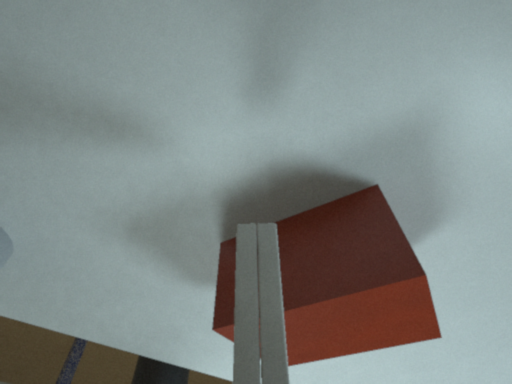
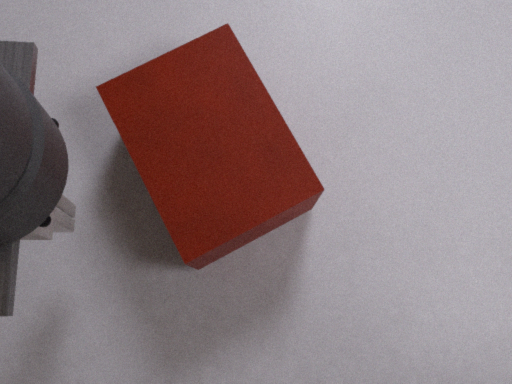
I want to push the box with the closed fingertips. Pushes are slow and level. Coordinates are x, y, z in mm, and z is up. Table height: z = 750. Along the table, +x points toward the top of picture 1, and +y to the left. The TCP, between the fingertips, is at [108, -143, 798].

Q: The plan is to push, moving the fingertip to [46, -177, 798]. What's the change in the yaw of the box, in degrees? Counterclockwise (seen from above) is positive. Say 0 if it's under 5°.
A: 0

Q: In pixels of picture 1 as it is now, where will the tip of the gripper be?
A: [316, 300]
